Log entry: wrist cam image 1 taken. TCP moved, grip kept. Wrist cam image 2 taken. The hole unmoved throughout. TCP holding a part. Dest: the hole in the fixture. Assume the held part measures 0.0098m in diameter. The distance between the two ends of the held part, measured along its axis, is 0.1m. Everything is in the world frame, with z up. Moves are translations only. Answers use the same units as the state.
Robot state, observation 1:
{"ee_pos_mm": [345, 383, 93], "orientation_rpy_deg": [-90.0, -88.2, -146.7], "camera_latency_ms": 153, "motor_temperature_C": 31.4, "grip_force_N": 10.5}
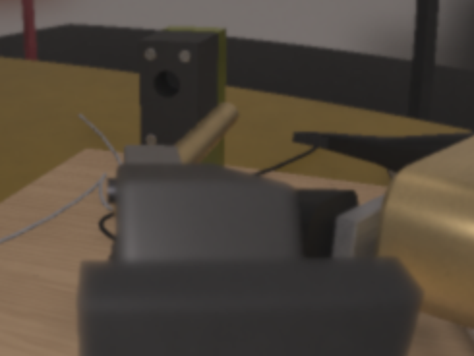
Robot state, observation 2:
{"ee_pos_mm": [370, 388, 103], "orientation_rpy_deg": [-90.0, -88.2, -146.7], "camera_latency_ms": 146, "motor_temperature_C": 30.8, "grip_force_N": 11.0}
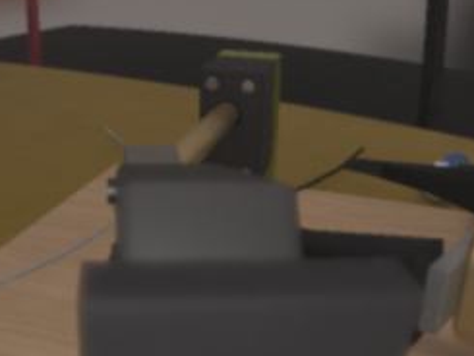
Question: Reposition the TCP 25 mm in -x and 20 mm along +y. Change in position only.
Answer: [-25, 20, 0]
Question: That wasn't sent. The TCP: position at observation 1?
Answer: [345, 383, 93]
